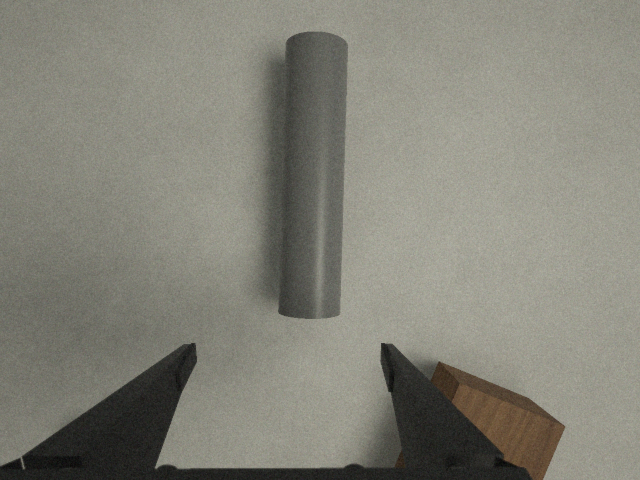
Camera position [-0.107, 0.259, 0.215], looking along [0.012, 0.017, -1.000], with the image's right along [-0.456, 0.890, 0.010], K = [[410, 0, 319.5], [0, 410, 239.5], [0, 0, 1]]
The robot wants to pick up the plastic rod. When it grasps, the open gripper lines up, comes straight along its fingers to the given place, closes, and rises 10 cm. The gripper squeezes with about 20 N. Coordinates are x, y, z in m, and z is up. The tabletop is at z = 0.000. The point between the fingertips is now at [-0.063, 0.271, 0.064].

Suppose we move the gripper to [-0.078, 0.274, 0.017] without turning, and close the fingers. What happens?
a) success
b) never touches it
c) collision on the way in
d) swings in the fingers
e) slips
a

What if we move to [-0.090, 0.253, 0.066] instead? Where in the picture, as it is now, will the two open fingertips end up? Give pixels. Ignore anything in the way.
[184, 265] and [371, 265]

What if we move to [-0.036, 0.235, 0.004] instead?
[144, 335] and [277, 334]
